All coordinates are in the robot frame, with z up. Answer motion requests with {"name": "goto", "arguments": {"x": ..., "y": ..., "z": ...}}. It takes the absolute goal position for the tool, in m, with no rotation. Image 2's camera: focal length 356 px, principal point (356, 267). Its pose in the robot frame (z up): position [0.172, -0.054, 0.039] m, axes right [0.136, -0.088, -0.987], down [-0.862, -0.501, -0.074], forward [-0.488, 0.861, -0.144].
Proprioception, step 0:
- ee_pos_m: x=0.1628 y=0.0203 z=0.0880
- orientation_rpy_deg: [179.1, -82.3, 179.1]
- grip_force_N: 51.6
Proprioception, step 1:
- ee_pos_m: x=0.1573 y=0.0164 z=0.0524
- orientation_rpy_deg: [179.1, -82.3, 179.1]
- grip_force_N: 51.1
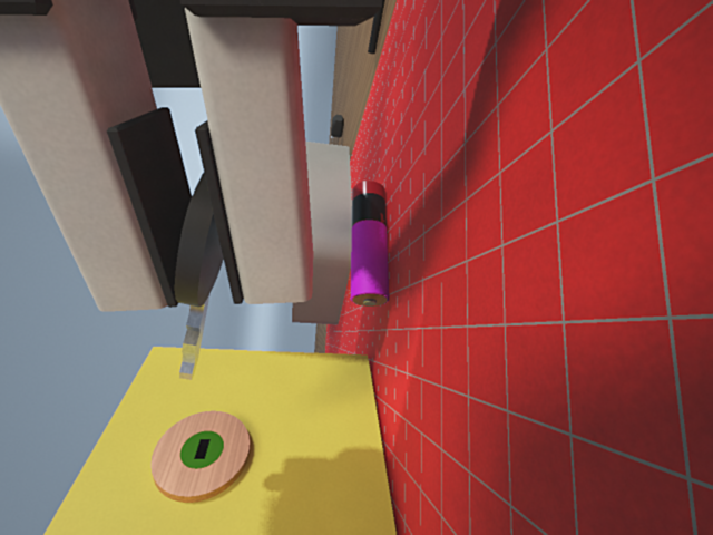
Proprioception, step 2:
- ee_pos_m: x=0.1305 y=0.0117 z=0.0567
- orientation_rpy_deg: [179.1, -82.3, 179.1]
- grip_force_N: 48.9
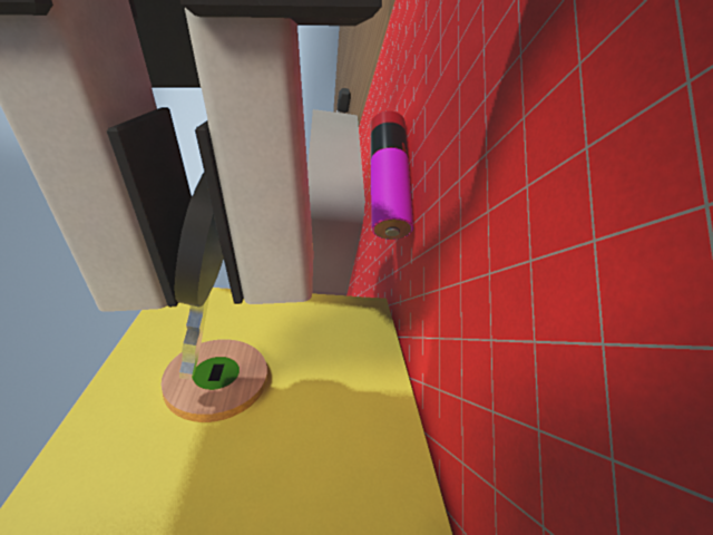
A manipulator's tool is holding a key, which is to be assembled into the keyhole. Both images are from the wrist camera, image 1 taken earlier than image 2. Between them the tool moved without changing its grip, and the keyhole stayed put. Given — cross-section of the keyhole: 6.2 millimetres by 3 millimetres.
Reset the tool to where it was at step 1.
{"name": "goto", "arguments": {"x": 0.1573, "y": 0.0164, "z": 0.0524}}

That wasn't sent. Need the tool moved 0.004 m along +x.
{"name": "goto", "arguments": {"x": 0.1345, "y": 0.0117, "z": 0.0567}}
